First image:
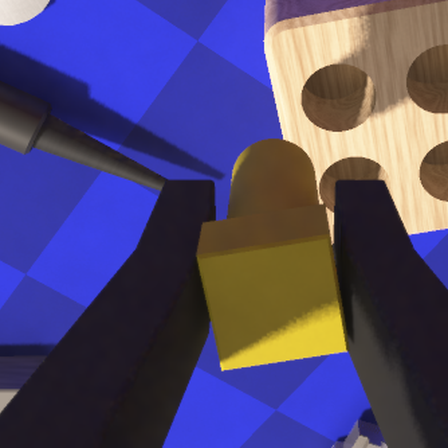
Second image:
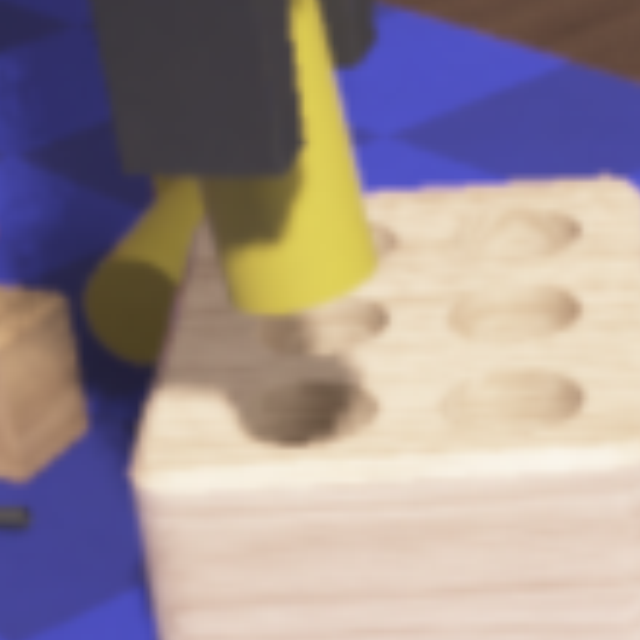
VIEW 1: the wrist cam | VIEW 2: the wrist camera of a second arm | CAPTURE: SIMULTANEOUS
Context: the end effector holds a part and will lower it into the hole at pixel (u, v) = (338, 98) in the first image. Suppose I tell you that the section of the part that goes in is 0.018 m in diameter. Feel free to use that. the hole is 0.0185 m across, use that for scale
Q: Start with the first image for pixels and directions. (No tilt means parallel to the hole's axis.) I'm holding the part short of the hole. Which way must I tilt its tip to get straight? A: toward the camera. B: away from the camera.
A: A

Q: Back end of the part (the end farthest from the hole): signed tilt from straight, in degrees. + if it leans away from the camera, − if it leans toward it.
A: -8°

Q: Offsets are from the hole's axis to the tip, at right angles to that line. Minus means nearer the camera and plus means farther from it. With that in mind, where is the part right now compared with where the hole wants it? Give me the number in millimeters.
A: +5.2 mm

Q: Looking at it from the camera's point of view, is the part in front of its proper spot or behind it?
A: behind

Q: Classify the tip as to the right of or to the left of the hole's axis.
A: Left

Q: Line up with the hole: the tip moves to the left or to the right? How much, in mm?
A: Right, 16.4 mm
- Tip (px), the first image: (273, 177)
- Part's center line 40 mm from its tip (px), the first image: (274, 279)
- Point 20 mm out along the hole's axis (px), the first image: (345, 138)
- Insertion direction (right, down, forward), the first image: [0.00, -0.37, 0.93]
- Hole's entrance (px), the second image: (307, 413)
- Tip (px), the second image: (303, 280)
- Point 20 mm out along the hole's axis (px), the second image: (290, 265)
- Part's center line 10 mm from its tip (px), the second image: (282, 198)
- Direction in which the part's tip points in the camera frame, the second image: [0.22, 0.79, 0.57]
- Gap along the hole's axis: 25.3 mm
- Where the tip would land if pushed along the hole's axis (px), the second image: (326, 474)
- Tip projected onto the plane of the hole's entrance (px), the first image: (273, 122)

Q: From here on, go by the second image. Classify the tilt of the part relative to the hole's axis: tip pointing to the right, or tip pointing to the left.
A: Right

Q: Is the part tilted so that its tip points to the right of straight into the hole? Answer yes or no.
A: yes

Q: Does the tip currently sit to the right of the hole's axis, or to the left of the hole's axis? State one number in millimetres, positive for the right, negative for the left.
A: 1.4
